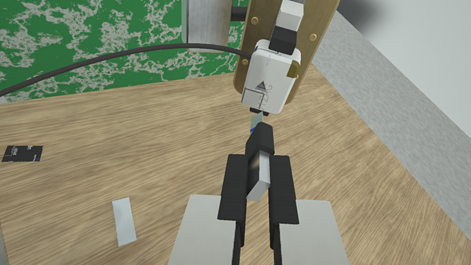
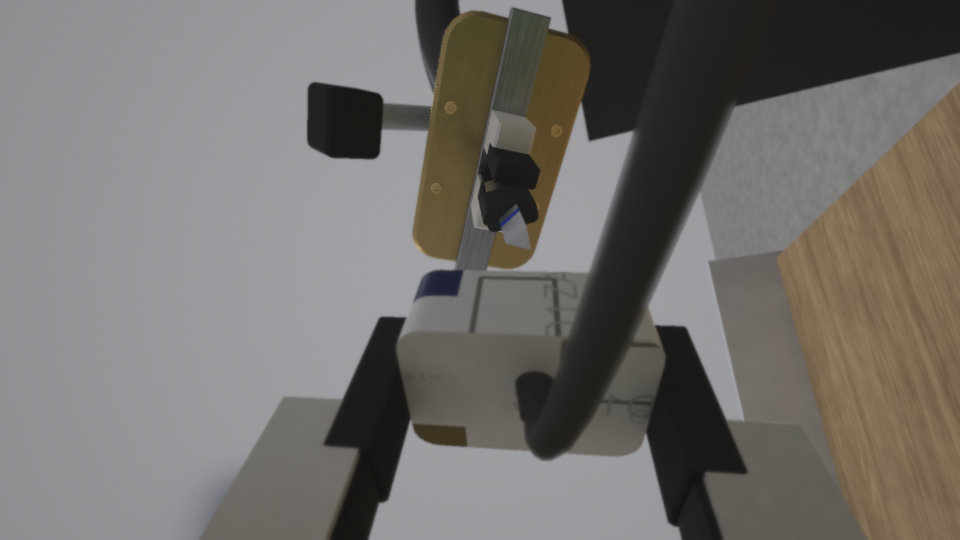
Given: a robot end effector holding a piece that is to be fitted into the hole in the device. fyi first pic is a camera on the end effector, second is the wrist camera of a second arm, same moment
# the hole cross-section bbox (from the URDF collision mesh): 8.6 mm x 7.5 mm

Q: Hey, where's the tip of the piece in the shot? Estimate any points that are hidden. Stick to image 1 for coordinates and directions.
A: (259, 117)
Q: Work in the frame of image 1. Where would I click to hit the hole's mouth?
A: (261, 87)
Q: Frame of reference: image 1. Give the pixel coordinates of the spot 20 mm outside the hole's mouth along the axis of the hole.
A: (256, 106)
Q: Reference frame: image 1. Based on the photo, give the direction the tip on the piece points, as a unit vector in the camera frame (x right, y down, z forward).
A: [0.10, -0.58, 0.81]
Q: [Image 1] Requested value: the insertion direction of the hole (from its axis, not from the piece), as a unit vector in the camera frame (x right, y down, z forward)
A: [0.23, -0.68, 0.69]
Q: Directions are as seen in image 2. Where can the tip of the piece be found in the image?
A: (521, 240)
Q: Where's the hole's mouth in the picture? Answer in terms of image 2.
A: (535, 311)
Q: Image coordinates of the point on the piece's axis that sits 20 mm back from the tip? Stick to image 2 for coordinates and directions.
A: (510, 212)
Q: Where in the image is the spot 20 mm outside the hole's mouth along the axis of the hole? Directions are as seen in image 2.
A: (534, 256)
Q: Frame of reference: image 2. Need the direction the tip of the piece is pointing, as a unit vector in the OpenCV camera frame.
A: [0.08, 0.48, -0.88]
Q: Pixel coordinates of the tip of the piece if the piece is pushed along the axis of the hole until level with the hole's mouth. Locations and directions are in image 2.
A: (517, 321)
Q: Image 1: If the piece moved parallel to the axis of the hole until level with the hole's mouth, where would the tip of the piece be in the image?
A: (266, 84)
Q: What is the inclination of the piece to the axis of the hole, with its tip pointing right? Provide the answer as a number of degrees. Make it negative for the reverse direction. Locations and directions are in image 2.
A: 10
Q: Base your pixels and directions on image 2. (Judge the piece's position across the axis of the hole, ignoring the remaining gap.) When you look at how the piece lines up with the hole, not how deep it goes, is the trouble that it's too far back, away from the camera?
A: Yes
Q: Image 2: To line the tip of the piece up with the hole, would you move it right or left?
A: Right
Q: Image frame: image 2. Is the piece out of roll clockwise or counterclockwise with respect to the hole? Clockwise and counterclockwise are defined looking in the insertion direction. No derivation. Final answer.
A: Clockwise
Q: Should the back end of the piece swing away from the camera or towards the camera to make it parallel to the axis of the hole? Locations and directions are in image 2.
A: Towards
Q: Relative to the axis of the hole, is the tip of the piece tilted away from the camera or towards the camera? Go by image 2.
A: Towards
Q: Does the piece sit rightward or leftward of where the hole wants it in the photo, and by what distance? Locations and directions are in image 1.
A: Rightward, 2.9 mm
